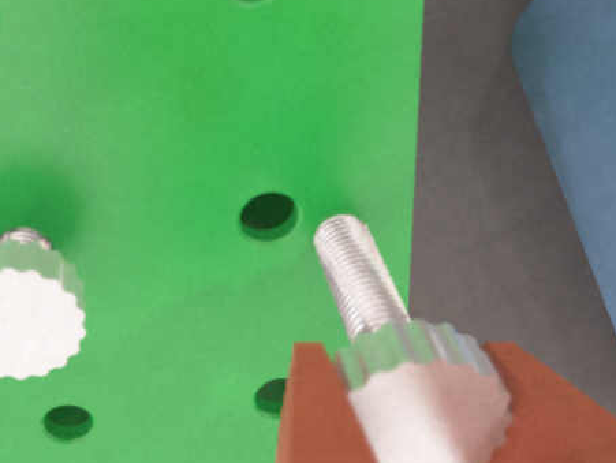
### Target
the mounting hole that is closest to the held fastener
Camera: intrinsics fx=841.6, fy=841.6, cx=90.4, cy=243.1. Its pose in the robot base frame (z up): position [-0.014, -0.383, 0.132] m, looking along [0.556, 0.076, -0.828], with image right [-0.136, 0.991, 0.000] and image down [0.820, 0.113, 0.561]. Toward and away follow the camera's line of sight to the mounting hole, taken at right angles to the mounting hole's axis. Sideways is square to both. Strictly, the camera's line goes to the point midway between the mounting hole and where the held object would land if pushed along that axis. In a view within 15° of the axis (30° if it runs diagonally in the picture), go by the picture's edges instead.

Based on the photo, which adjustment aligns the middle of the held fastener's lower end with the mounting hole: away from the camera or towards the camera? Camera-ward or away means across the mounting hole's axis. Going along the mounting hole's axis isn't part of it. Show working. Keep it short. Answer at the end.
Tip at [340, 236], mounting hole at [269, 219]
Gap along the axis ≈ 0.4 mm
Pushed straight in, it lands at [339, 235]
Its miss has a component of 38.9 px away from the camera
Scale that way ≈ 5.49 px/mm
Offset = 38.9 / 5.49 = 7.1 mm
Final answer: Towards
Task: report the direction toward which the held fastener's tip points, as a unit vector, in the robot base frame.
[0.04, 0.04, -1.00]
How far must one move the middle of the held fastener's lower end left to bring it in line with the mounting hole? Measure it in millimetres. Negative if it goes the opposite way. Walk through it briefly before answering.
Tip at [340, 236], mounting hole at [269, 219]
Gap along the axis ≈ 0.4 mm
Pushed straight in, it lands at [339, 235]
Its miss has a component of 59.8 px right
Scale that way ≈ 6.94 px/mm
Offset = 59.8 / 6.94 = 8.6 mm
Final answer: 8.6
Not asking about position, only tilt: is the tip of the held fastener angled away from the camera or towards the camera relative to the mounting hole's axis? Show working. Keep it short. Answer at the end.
Tip at [340, 236]
30 mm back along its center line: [394, 366]
If it were straight, that would be at [402, 375]
The difference has a component of 10.6 px towards the camera
At about 5.99 px/mm, that's 10.6 / 5.99 = 1.8 mm
Its tail end leans asin(1.8 / 30) = 3° that way, so its tip points away from the camera
Final answer: Away
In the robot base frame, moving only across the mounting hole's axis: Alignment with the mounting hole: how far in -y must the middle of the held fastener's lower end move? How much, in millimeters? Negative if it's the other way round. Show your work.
Move right ≈ -8.6 mm, along [-0.54, 0.84, 0.00]
Move away from the camera ≈ -7.1 mm, along [0.84, 0.54, 0.00]
y: -8.6 × 0.84 + -7.1 × 0.54 = -11.1 mm
Final answer: 11.1
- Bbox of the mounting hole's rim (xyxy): [240, 194, 299, 243]
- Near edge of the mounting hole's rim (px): [260, 196]
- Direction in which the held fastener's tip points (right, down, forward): [0.04, -0.52, 0.85]
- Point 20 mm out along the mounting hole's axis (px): [297, 303]
